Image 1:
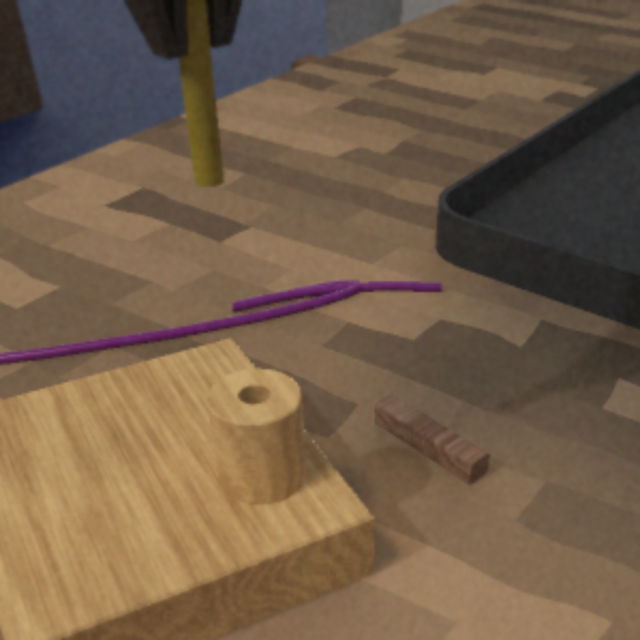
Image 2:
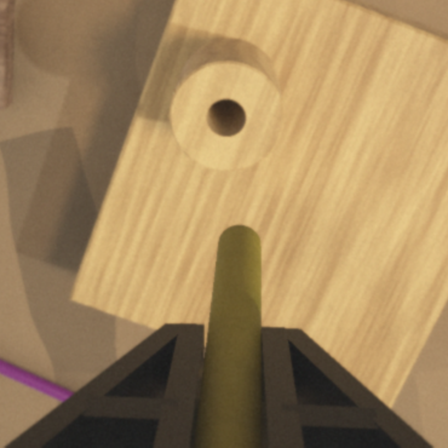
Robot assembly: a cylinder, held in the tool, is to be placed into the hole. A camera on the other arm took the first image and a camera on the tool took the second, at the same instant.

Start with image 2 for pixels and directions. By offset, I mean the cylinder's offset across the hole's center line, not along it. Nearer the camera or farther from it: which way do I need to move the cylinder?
Nearer the camera.
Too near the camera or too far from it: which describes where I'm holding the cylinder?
Too far from it.
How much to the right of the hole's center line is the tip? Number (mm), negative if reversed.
3
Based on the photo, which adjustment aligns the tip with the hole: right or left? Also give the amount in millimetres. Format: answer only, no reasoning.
left, 3 mm
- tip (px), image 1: (209, 181)
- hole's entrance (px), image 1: (254, 394)
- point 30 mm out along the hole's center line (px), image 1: (239, 259)
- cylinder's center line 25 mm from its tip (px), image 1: (189, 12)
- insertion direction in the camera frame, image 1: [-0.02, 0.72, 0.69]
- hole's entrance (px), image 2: (226, 117)
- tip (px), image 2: (239, 244)
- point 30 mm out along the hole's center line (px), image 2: (220, 180)
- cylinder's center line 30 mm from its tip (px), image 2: (230, 412)
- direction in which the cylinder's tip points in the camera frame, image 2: [0.05, -0.28, 0.96]
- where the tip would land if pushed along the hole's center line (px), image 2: (242, 131)
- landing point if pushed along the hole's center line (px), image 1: (236, 395)
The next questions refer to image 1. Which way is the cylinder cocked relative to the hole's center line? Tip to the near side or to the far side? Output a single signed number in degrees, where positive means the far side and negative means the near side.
-0.5
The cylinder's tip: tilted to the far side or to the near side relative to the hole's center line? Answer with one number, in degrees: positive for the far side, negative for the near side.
-0.5
